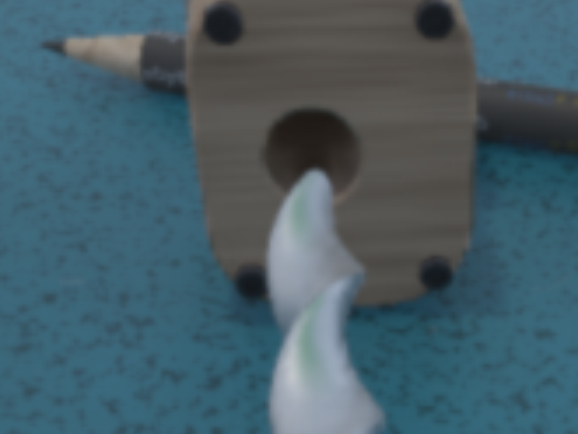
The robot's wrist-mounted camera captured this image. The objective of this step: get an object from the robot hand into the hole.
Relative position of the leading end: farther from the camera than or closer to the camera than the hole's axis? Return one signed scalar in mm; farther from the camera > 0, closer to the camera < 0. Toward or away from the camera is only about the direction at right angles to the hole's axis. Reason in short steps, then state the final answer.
Leading end at x=312, y=213, hole at x=313, y=158
Gap along the axis ≈ 21.6 mm
Pushed straight in, it lands at x=306, y=136
Its miss has a component of 23.0 px closer to the camera
Scale that way ≈ 7.38 px/mm
Offset = 23.0 / 7.38 = 3.1 mm
So: -3.1
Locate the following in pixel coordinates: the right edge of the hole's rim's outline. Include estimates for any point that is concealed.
x=360, y=157
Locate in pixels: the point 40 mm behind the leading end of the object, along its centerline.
x=327, y=408
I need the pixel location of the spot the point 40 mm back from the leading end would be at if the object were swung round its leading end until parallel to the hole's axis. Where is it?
x=327, y=408
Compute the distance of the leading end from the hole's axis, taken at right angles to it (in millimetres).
3.2 mm
